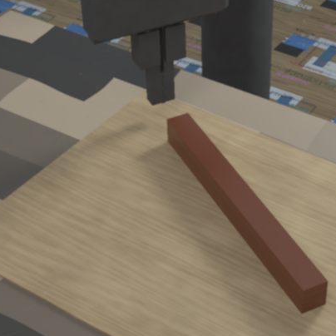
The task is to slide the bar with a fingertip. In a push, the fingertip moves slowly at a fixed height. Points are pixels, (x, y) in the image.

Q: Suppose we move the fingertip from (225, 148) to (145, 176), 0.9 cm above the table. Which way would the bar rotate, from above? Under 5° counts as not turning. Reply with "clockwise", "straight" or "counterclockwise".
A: counterclockwise
